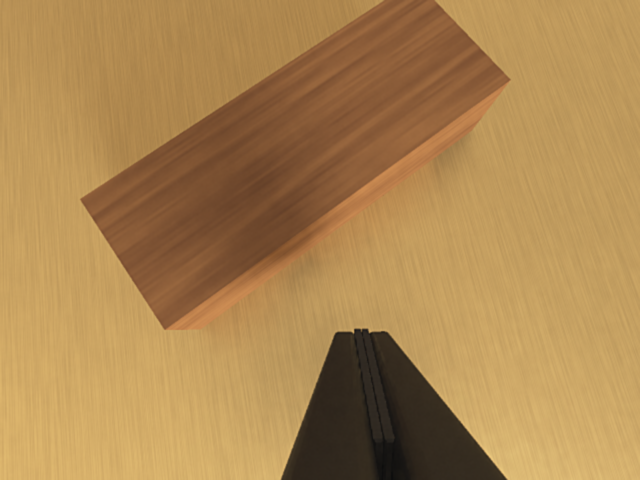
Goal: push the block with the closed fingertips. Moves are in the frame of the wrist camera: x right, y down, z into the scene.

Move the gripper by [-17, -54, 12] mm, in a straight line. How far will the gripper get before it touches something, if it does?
About 28 mm
